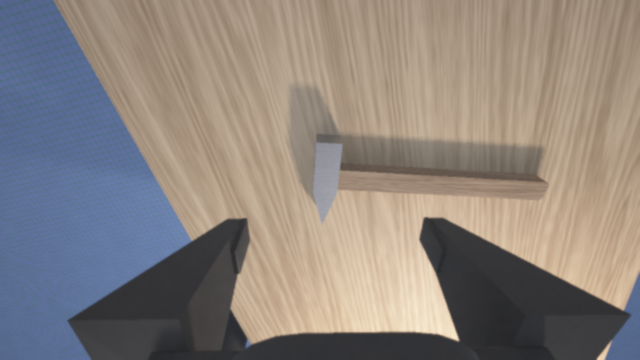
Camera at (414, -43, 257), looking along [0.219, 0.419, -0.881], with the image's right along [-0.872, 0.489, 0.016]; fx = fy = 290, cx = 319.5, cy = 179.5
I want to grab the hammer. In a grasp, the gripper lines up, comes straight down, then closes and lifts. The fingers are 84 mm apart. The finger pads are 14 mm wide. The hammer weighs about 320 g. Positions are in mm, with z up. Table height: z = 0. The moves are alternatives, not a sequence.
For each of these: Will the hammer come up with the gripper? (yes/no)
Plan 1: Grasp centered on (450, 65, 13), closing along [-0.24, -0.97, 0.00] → yes
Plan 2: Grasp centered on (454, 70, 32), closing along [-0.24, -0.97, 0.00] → no
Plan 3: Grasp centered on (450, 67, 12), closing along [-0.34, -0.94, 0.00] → yes
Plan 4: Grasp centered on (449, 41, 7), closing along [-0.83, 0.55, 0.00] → yes
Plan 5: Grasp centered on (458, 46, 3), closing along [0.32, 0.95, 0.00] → no
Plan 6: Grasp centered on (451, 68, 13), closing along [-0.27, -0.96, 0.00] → yes
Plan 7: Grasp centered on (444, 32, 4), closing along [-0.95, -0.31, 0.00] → no
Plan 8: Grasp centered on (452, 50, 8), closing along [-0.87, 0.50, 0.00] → yes
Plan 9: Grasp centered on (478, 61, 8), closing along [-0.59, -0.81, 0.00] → no
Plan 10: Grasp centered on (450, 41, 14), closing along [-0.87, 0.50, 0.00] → yes
